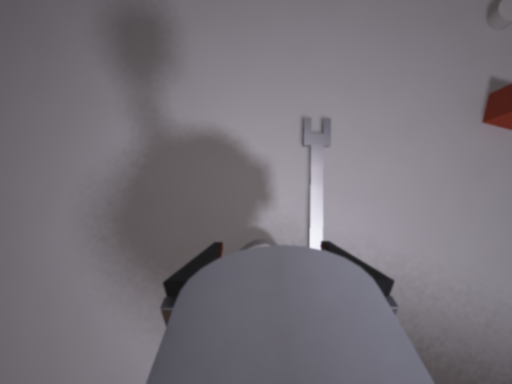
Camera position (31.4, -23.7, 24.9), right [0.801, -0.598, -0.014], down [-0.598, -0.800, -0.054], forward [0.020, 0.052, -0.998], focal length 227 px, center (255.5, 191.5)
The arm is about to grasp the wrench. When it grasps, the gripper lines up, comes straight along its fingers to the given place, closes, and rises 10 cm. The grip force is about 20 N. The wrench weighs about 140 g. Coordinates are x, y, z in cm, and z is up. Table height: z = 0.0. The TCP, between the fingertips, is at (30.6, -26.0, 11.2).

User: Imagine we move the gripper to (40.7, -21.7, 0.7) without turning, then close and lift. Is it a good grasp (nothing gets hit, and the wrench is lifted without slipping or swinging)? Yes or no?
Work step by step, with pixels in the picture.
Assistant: Open fingertips: (290, 138) and (343, 137)
Their height above the table: 0.7 cm
Way in: clear.
The fingers overlap it by 0.3 cm from their tips.
Width at the pads: 2.8 cm
Once gripped, the pads press on it head-on.
Weight: about 140 g
Center of mass: (316, 183)
The pads can hold that.
Answer: Yes
